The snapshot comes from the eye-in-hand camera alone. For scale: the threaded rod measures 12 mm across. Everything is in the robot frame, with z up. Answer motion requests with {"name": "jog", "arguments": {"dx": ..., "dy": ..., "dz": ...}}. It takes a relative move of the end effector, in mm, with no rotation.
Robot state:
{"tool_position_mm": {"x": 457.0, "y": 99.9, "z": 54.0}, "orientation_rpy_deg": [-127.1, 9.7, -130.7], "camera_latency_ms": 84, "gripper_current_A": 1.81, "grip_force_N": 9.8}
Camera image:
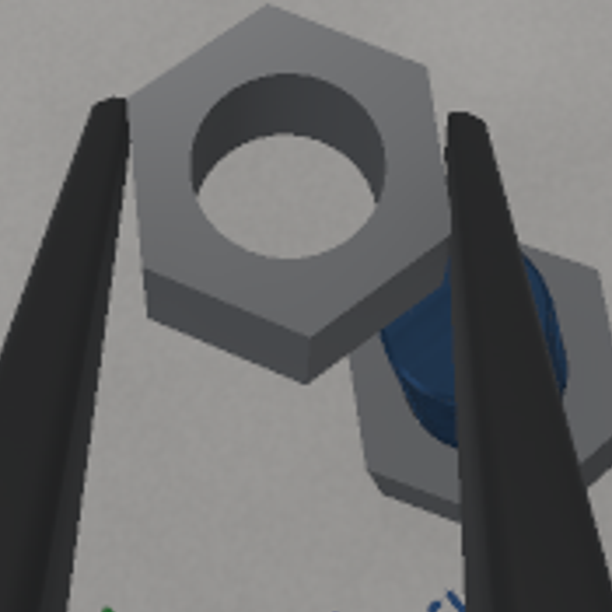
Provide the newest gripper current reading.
1.81 A

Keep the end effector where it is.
{"name": "jog", "arguments": {"dx": 0.0, "dy": 0.0, "dz": 0.0}}
